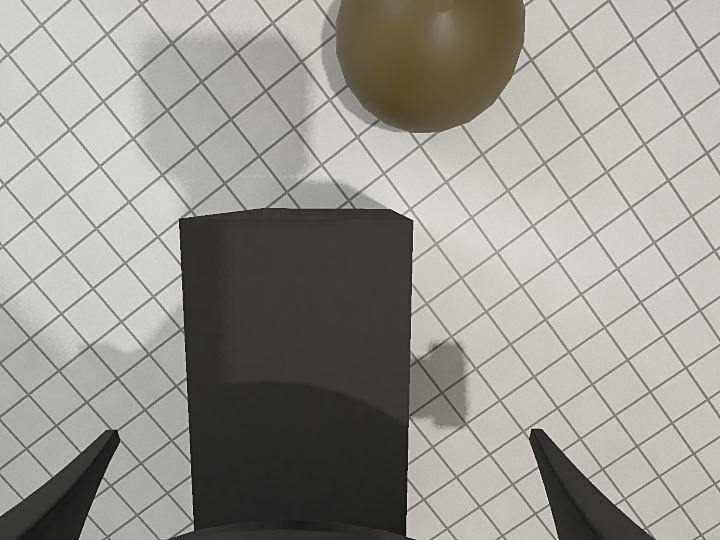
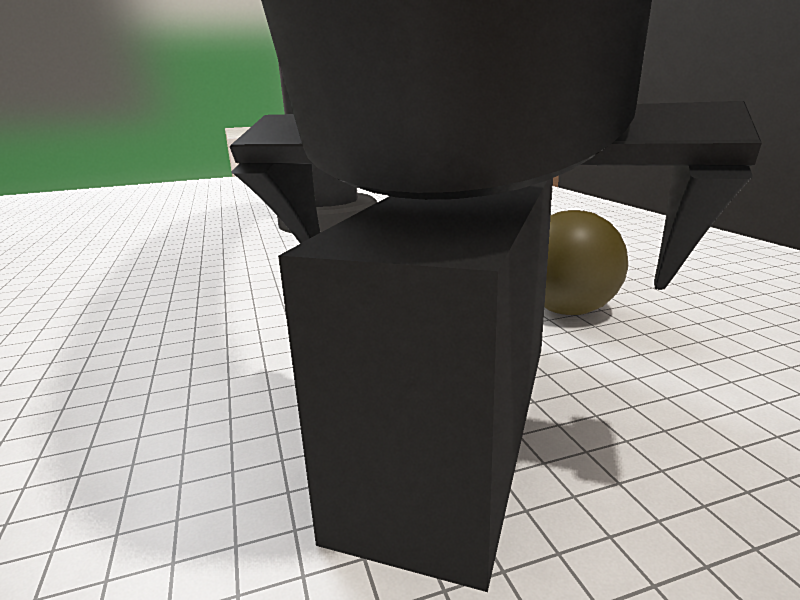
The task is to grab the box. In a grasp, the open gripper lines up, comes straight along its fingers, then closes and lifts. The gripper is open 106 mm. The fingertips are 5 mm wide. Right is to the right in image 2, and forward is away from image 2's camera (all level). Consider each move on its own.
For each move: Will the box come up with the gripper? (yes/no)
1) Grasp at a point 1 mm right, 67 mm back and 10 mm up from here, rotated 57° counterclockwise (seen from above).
no
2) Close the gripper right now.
yes
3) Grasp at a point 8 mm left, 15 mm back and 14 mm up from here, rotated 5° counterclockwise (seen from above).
yes
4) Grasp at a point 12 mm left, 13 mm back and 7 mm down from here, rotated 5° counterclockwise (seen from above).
yes
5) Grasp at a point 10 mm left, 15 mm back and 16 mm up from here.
yes
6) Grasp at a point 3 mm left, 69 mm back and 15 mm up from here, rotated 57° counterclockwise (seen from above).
no
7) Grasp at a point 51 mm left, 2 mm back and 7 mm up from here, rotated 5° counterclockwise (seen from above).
no
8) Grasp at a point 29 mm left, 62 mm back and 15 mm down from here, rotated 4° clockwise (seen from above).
yes
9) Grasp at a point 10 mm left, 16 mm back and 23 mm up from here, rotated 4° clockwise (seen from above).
yes
